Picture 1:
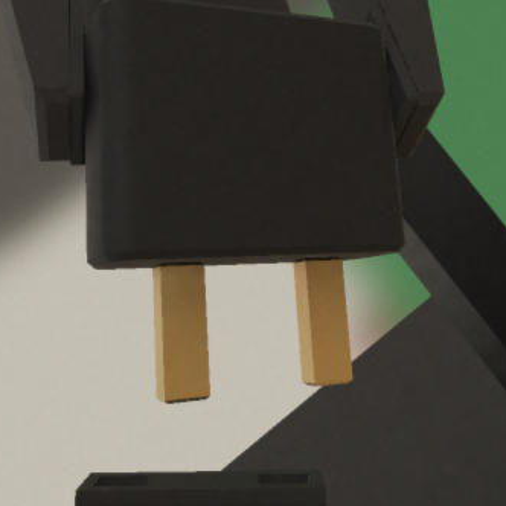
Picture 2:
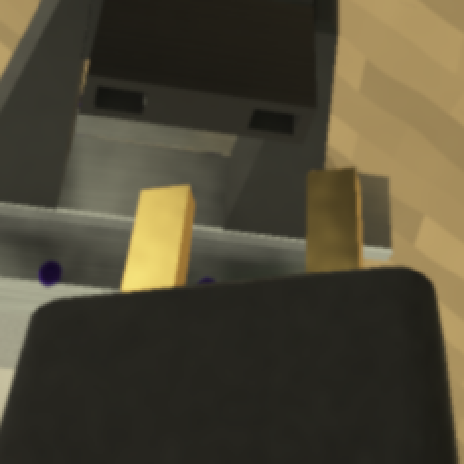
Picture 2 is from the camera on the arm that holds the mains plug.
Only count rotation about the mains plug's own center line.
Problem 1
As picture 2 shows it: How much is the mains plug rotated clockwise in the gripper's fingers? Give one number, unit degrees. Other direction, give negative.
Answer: -10
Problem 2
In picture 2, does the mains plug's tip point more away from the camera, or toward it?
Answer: away
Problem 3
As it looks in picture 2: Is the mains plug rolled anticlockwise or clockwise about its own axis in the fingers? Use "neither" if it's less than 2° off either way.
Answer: anticlockwise
